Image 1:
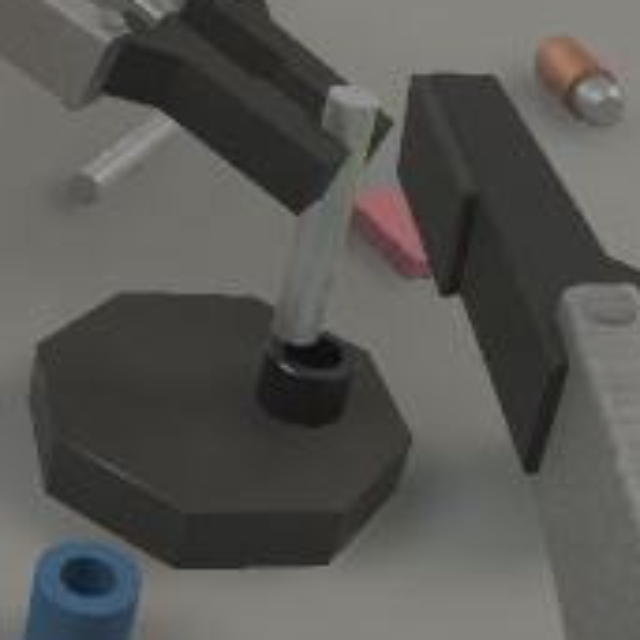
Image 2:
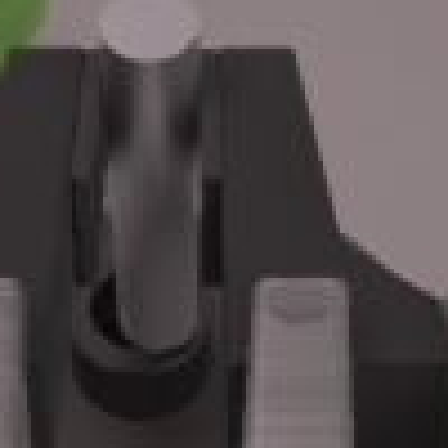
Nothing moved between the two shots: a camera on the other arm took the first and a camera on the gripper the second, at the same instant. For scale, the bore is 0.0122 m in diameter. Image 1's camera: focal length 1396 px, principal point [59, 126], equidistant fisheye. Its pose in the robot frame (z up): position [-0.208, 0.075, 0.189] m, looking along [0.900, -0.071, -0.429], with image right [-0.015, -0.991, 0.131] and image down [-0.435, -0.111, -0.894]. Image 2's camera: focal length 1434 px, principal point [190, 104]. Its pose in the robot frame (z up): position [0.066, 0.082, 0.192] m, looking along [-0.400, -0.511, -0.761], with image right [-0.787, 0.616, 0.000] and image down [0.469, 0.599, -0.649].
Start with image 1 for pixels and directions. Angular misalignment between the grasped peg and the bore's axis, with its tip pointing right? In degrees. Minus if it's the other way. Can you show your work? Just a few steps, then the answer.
Tip at [294, 331]
50 mm back along its center line: [353, 99]
If it were straight, that would be at [353, 99]
The difference has a component of 0.0 px right
At about 5.61 px/mm, that's 0.0 / 5.61 = 0.0 mm
Its tail end leans asin(0.0 / 50) = 0° that way
=> 0
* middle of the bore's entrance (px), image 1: [313, 351]
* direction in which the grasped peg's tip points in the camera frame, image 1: [-0.13, 0.89, 0.43]
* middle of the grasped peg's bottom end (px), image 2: [158, 316]
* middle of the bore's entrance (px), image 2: [139, 307]
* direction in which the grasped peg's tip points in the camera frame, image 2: [0.00, 0.65, 0.76]
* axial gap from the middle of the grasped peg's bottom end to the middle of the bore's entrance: 4.0 mm
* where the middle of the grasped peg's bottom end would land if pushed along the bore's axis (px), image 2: [159, 334]
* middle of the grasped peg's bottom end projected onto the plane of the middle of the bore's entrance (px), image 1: [290, 348]

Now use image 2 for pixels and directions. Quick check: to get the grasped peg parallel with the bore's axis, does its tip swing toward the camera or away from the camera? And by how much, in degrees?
0°

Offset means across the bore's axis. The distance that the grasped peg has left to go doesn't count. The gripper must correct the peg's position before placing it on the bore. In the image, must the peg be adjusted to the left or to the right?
To the left
